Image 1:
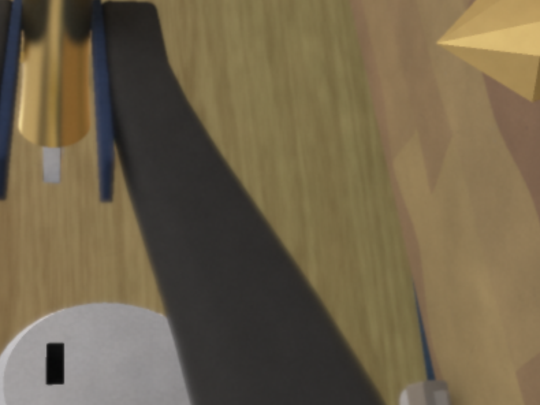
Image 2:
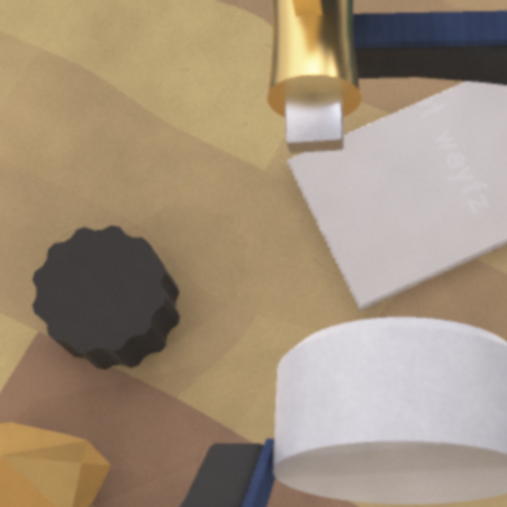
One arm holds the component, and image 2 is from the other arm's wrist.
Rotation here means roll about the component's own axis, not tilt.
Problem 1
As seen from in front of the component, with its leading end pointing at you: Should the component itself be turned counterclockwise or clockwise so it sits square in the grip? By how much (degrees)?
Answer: Clockwise, 3.3°

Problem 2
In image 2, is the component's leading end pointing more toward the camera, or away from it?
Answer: Toward

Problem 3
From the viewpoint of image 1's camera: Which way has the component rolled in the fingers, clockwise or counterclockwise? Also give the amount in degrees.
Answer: Clockwise, 3.3°
